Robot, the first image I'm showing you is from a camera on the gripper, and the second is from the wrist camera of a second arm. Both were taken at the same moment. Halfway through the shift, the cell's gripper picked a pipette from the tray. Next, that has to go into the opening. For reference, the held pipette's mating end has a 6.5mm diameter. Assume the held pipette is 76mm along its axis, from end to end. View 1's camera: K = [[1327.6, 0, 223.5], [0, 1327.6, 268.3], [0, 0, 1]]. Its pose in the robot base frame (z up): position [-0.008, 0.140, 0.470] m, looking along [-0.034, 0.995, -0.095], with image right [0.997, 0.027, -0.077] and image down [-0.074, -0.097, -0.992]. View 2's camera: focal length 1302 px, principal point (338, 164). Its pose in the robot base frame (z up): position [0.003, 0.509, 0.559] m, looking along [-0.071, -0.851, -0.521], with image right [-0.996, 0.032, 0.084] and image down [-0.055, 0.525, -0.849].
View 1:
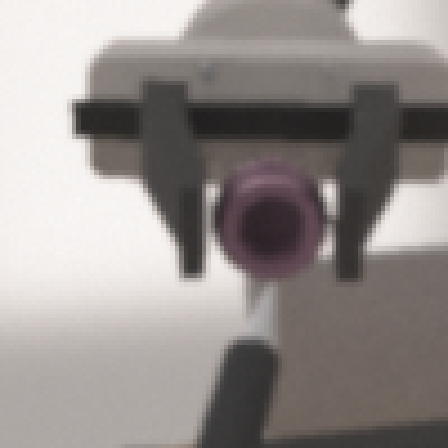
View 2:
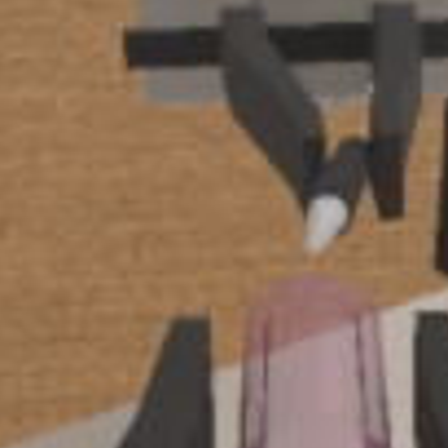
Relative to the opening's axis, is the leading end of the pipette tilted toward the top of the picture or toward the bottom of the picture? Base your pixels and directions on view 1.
Up

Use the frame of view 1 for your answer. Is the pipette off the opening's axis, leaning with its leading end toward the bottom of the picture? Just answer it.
No

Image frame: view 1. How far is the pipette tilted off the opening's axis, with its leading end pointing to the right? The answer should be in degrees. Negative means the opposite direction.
+7

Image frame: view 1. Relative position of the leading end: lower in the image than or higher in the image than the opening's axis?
Lower

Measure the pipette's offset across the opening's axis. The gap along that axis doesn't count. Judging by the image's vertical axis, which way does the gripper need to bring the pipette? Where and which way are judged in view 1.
Up
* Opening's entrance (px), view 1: (271, 230)
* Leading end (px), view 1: (272, 287)
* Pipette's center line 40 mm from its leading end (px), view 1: (234, 422)
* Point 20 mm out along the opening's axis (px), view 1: (272, 237)
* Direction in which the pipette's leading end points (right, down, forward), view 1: [0.16, -0.44, 0.89]
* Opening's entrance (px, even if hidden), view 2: (312, 329)
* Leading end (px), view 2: (310, 252)
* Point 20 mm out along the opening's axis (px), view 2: (310, 237)
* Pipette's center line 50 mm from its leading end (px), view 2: (343, 181)
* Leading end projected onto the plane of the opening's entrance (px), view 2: (313, 375)
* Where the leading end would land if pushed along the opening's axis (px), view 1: (270, 272)

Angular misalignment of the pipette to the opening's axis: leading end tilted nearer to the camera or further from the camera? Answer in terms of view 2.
Nearer

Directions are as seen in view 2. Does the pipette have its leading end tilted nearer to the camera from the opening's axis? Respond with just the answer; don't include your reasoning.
Yes

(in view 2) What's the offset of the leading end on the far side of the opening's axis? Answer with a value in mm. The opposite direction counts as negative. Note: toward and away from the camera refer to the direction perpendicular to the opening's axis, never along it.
+7.6

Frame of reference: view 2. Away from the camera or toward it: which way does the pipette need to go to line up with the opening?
toward
